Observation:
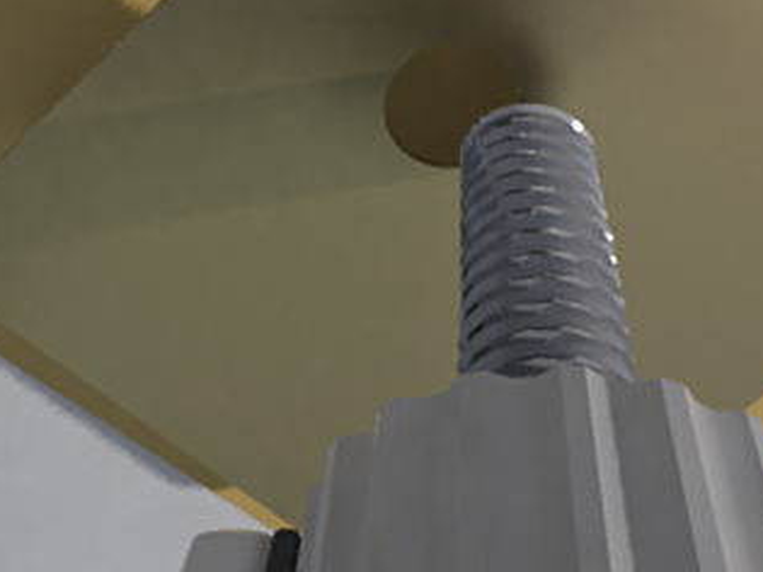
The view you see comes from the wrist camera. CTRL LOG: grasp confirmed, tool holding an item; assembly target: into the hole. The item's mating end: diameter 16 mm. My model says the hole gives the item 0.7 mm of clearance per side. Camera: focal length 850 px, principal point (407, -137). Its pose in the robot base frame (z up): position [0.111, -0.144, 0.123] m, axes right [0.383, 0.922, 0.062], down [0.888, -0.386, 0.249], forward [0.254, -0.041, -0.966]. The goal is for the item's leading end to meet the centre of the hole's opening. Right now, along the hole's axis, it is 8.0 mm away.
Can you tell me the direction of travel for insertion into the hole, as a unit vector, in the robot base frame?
[0.00, 0.00, -1.00]

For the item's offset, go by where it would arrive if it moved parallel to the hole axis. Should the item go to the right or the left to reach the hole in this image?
The left

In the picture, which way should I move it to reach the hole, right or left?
left

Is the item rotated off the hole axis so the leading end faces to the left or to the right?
right

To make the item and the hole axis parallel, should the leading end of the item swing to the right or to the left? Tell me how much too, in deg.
left, 10°

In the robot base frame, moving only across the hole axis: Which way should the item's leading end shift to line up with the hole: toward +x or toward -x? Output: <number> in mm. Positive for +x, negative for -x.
-4.5

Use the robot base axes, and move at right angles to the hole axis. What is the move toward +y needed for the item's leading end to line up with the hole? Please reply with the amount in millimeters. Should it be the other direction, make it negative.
-6.7

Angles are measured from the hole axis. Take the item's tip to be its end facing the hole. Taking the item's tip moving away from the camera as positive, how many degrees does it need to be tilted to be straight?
8°

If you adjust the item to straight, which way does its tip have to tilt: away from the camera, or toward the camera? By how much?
Away from the camera, 8 degrees

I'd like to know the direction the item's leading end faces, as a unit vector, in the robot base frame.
[-0.12, 0.19, -0.98]

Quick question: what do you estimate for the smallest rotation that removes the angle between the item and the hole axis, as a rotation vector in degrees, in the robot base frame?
[-11, -7, 0]

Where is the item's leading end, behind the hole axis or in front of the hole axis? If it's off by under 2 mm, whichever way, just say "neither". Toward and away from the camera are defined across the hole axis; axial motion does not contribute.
behind

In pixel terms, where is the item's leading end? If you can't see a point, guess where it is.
(527, 153)

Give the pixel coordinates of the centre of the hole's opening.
(452, 107)

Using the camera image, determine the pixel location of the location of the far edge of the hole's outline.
(469, 165)

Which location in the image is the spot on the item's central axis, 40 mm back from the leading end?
(560, 542)

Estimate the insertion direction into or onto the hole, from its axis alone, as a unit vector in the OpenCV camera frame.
[-0.06, -0.25, 0.97]

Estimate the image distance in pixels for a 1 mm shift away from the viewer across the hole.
7.1

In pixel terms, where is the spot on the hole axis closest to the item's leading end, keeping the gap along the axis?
(460, 143)
